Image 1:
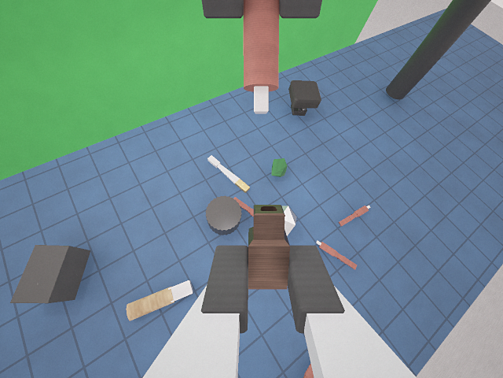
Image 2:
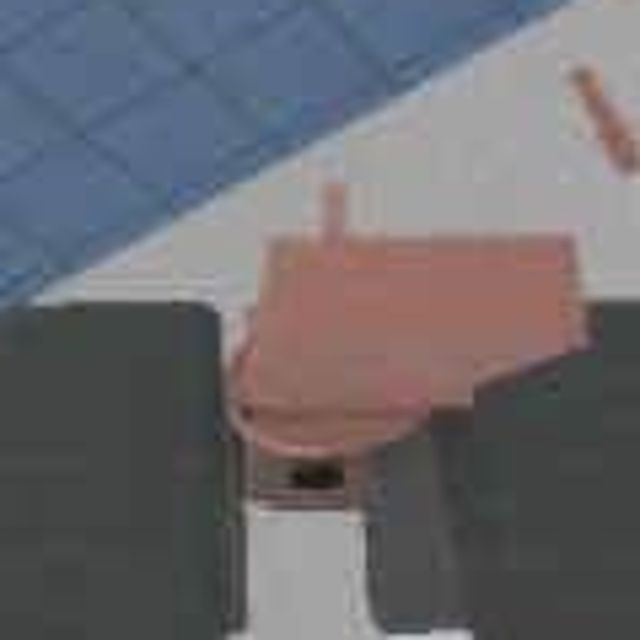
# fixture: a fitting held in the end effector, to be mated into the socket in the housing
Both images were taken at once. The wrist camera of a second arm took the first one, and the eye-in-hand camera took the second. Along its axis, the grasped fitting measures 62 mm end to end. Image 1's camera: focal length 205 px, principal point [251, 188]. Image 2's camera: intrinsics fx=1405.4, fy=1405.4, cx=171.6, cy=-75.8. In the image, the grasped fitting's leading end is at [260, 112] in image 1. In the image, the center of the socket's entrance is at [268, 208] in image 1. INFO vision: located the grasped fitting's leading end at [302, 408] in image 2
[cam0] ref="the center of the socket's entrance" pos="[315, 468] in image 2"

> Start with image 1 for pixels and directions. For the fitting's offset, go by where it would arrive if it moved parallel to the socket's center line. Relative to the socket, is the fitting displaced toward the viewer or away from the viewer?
Away from the viewer
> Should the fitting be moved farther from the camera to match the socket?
No
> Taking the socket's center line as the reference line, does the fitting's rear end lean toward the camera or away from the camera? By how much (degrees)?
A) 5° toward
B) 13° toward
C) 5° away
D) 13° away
D
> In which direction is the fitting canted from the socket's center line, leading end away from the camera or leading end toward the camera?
toward
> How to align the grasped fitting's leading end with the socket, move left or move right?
right
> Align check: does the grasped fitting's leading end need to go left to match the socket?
no
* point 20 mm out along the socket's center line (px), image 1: [270, 132]
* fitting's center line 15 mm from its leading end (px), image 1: [261, 55]
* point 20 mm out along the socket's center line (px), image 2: [335, 540]
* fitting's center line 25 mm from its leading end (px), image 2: [326, 385]
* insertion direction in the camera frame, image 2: [0.04, 0.15, 0.99]
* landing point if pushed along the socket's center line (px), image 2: [285, 348]
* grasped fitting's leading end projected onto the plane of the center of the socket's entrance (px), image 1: [259, 196]
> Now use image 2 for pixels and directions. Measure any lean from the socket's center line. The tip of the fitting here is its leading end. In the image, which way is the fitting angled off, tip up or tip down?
Tip down
